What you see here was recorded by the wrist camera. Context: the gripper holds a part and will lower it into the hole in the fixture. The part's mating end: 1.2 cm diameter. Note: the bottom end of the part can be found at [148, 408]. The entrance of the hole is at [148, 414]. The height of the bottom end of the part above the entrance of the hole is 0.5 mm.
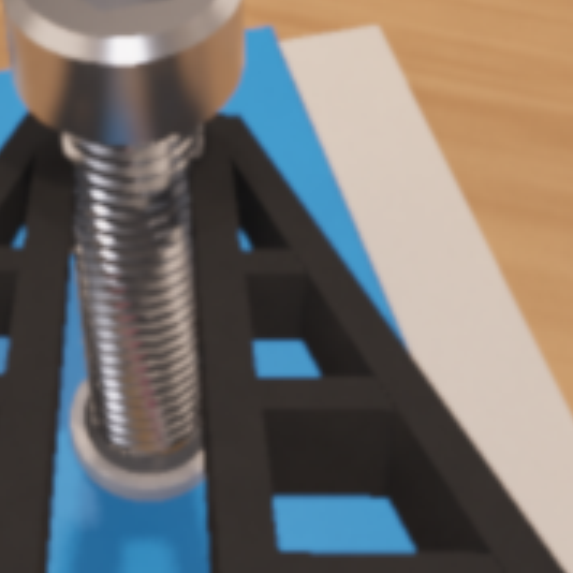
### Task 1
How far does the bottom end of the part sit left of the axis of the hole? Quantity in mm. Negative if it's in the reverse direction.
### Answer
0.0
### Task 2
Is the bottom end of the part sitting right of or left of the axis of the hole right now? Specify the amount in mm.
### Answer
0.0 mm
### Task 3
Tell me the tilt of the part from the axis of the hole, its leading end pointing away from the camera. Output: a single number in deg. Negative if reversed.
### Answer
-2
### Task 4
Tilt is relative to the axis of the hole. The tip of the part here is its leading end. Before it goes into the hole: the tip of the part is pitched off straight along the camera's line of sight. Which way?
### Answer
Toward the lens
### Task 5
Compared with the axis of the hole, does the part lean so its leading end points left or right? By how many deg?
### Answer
3° right
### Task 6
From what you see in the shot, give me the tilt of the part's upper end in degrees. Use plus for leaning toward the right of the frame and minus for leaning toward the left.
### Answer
-3°
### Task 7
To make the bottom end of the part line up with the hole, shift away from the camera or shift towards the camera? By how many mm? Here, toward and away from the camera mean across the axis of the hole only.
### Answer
0.4 mm towards
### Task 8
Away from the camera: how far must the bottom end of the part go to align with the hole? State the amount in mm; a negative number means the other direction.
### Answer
-0.4
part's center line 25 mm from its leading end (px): [139, 253]
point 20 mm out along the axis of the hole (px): [151, 300]
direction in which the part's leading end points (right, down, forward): [0.04, 0.75, 0.66]
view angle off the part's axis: 33°
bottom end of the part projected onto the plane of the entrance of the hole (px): [148, 411]
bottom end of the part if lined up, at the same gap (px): [148, 412]
